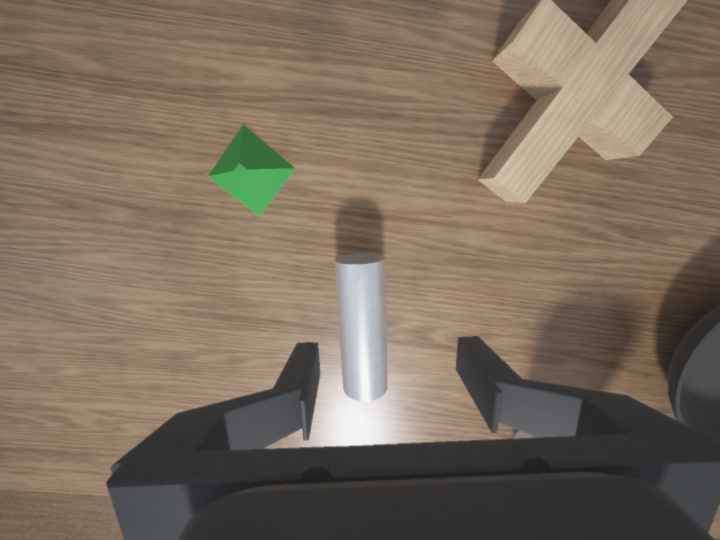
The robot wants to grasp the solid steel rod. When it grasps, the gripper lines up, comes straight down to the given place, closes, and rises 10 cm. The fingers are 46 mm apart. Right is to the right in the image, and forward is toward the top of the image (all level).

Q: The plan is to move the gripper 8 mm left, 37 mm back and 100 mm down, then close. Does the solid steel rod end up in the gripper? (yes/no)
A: yes

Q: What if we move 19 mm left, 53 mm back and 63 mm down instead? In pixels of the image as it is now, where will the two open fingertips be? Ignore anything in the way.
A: [302, 380] and [381, 377]

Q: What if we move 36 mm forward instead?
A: [315, 252] and [466, 248]
